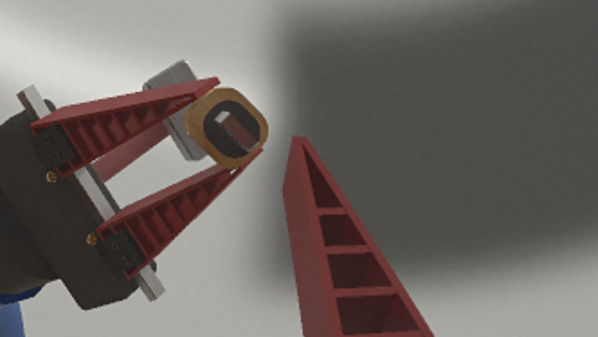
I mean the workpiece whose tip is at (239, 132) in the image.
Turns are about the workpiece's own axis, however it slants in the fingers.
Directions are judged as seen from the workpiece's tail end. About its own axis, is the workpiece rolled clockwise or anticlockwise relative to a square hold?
Clockwise
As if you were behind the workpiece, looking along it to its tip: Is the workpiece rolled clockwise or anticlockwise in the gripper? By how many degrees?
Clockwise, 12 degrees
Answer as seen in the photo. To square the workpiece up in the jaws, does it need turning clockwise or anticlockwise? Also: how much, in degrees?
Clockwise, 12 degrees
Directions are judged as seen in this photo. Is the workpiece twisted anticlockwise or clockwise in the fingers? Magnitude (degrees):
Anticlockwise, 12 degrees
